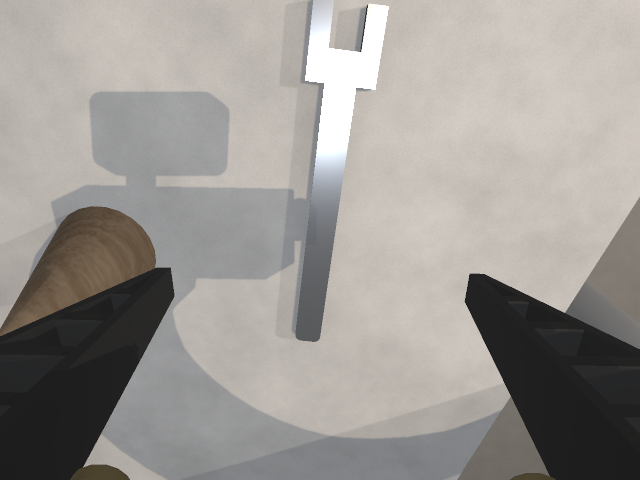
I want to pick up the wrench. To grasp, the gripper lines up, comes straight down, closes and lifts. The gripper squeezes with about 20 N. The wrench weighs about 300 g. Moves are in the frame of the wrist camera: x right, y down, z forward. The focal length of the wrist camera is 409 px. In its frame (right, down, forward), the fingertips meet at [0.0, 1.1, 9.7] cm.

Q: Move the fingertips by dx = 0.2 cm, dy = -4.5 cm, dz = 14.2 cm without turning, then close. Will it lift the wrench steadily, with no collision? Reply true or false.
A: true

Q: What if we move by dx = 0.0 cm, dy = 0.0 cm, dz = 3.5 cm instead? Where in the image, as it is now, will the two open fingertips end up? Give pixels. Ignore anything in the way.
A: [211, 270] and [427, 274]

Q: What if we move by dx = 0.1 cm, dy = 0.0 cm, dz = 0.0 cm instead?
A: [175, 282] and [469, 287]
